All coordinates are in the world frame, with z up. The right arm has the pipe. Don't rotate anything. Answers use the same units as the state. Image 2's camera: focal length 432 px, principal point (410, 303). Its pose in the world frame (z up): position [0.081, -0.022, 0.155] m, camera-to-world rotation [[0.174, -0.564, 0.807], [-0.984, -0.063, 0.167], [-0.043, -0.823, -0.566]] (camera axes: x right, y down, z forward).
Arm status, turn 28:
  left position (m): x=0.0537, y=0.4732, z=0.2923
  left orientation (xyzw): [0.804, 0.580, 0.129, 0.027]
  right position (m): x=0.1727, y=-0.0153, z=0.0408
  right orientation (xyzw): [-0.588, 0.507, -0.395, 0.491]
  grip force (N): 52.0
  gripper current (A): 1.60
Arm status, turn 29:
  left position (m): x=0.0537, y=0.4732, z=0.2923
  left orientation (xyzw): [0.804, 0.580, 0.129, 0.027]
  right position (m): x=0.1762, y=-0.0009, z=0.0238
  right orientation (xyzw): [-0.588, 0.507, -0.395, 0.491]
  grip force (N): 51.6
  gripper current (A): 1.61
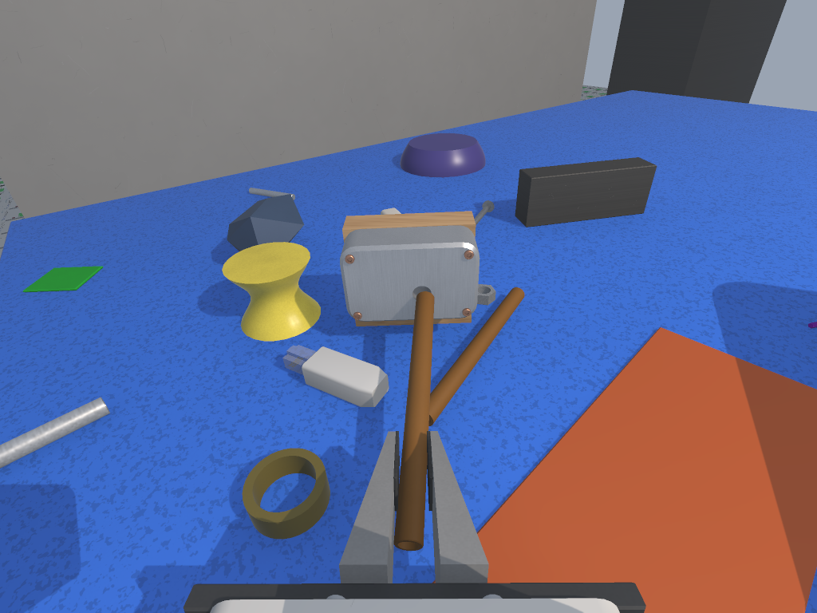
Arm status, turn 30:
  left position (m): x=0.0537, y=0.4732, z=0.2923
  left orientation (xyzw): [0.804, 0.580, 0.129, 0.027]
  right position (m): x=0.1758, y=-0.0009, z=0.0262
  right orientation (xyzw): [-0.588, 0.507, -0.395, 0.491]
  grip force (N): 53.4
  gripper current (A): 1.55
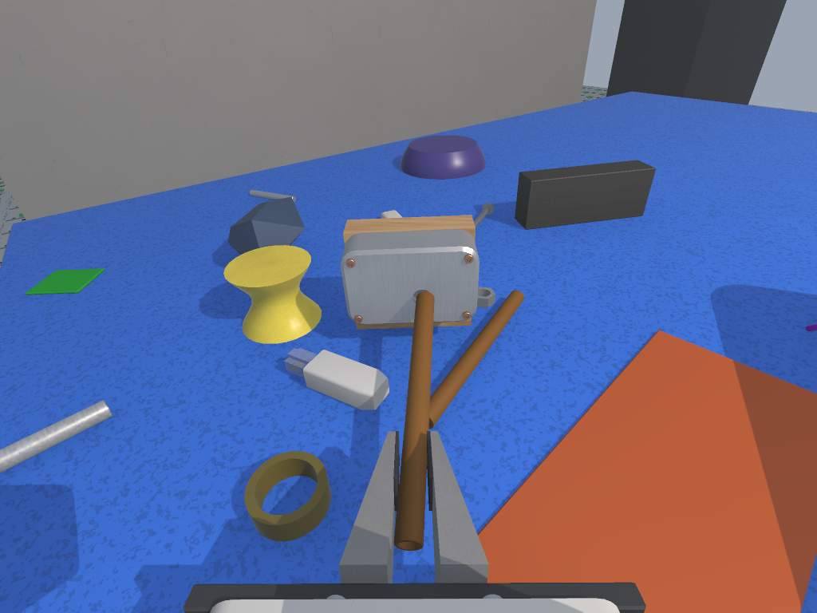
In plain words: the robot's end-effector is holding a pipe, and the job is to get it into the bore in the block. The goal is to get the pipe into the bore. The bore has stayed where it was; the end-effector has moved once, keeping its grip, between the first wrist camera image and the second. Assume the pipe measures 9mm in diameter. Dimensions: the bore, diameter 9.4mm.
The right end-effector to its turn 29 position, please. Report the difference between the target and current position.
x=0.0004, y=0.0000, z=-0.0024

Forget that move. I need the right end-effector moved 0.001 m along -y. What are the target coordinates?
x=0.1758, y=-0.0019, z=0.0262

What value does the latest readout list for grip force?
53.4 N
